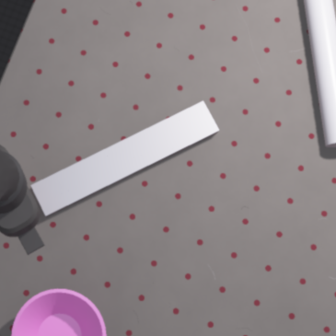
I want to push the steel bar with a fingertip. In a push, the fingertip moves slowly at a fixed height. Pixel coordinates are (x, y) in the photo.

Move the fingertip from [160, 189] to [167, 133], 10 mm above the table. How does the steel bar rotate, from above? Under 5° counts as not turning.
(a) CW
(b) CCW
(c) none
b
